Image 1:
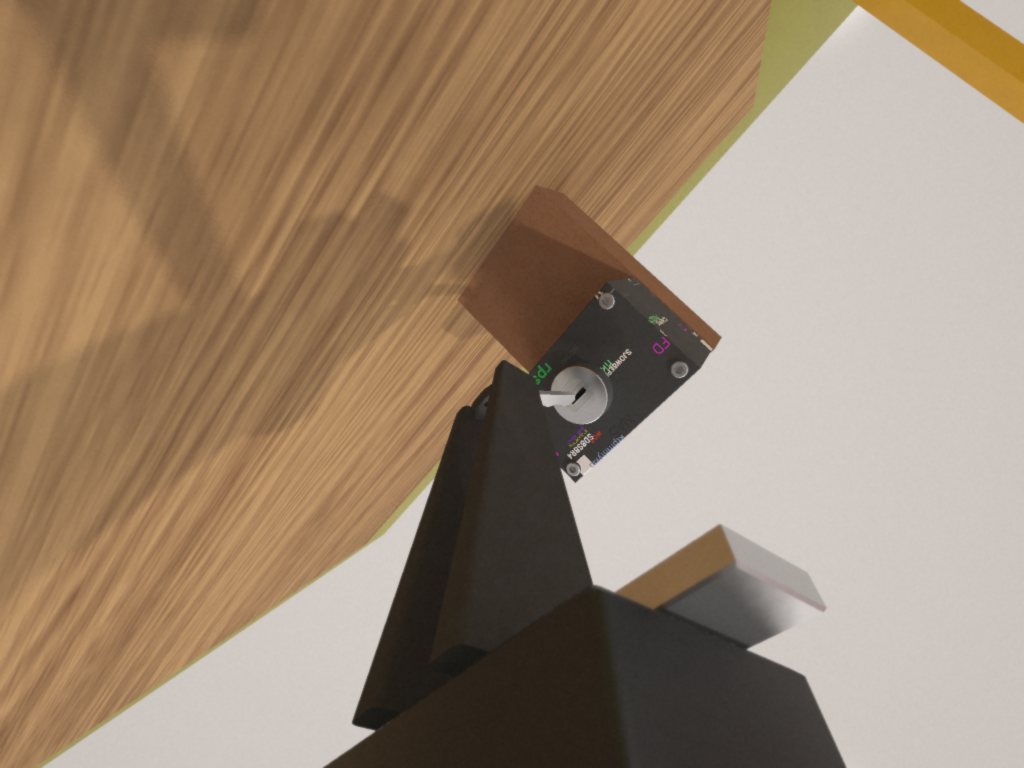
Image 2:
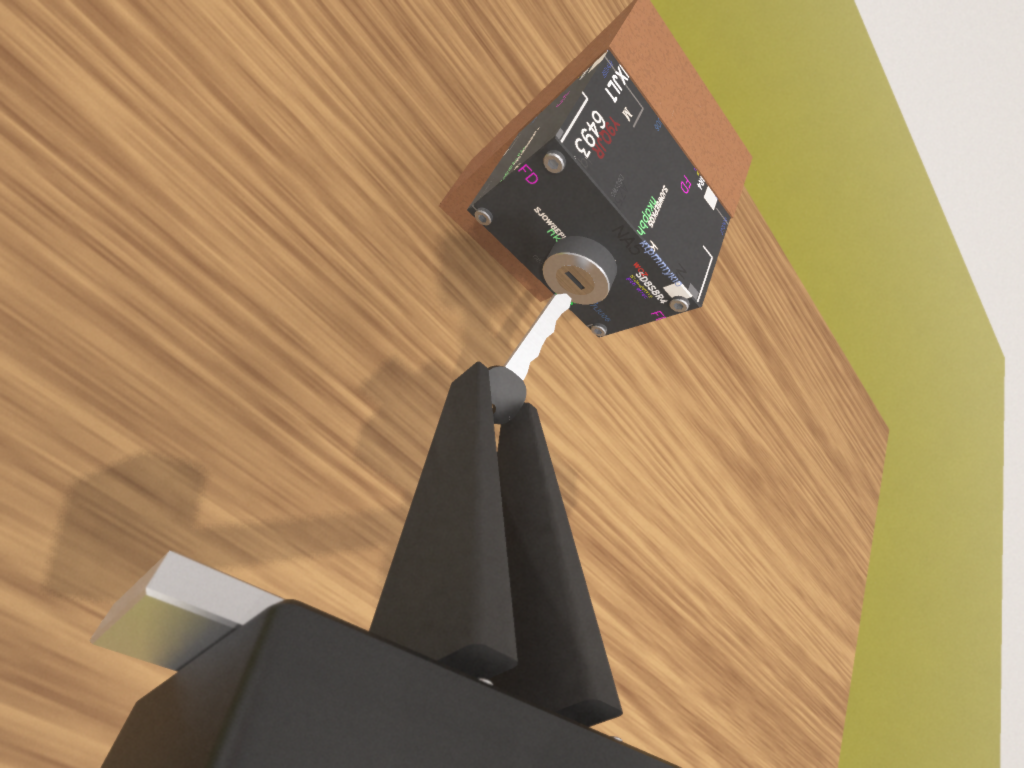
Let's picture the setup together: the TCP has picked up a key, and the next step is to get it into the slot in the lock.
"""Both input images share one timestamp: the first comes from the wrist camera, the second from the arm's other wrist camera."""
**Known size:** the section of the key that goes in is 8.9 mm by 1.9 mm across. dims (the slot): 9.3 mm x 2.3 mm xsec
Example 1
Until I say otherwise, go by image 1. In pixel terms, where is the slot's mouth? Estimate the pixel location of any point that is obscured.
(577, 395)
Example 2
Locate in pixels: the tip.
(571, 400)
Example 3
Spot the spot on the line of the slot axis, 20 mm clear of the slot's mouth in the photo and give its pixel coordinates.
(560, 408)
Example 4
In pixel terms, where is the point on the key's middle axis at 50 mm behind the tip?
(485, 399)
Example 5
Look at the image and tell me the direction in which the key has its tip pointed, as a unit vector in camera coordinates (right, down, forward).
[0.67, 0.02, 0.74]
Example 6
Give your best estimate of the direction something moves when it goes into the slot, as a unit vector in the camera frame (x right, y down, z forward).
[0.45, -0.23, 0.86]
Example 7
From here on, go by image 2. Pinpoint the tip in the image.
(567, 296)
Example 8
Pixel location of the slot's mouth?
(575, 280)
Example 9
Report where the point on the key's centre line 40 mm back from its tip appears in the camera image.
(504, 387)
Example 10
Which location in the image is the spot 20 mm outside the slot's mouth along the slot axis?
(555, 321)
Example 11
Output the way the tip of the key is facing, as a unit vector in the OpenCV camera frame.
[0.57, -0.82, 0.11]
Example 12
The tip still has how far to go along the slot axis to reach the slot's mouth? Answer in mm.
7.6 mm
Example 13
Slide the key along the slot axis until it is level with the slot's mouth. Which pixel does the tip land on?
(575, 280)
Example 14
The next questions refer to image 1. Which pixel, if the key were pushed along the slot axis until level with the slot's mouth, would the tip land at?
(577, 395)
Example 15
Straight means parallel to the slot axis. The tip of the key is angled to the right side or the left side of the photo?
It is angled to the right side.
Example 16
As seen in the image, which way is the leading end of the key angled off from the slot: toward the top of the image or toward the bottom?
bottom
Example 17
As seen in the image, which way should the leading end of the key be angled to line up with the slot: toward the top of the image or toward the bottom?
top
